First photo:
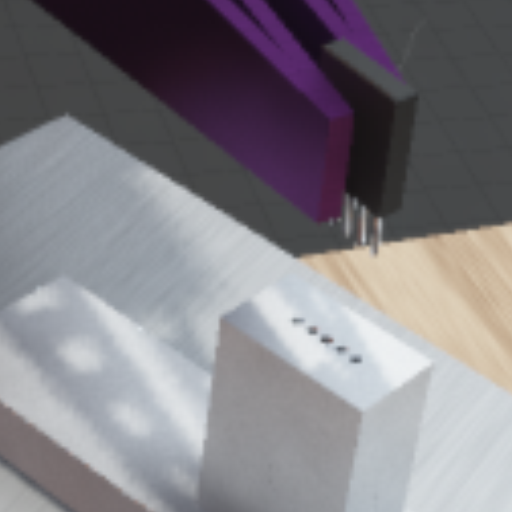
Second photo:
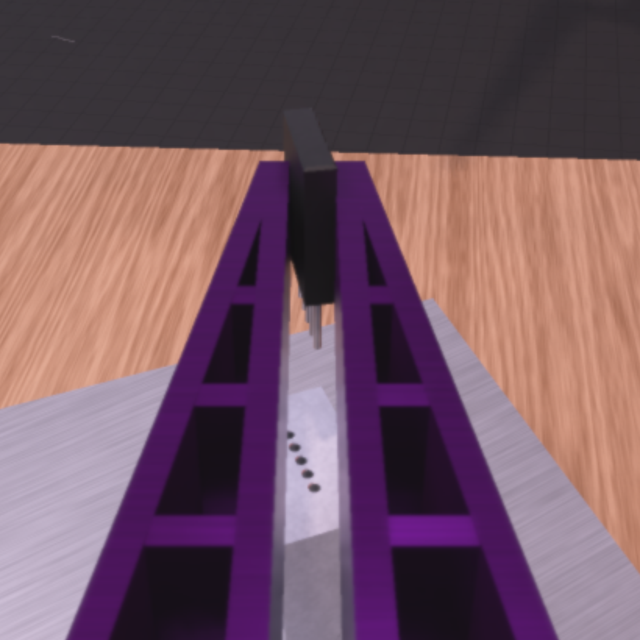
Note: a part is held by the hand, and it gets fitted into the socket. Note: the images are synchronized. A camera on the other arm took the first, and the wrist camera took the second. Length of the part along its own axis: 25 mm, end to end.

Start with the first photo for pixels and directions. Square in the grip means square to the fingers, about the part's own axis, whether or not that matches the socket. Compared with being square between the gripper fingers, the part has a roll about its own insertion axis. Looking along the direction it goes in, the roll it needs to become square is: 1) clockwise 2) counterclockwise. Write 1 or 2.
1
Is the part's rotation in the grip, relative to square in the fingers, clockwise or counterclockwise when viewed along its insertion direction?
Counterclockwise
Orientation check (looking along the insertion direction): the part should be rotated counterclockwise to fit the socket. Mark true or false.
True
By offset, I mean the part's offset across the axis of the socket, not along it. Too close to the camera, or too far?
Too close.
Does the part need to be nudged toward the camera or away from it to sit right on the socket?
Away from it
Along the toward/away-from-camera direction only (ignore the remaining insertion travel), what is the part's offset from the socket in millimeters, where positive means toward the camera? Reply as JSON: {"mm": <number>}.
{"mm": 4}
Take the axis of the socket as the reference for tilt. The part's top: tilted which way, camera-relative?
Toward the camera.
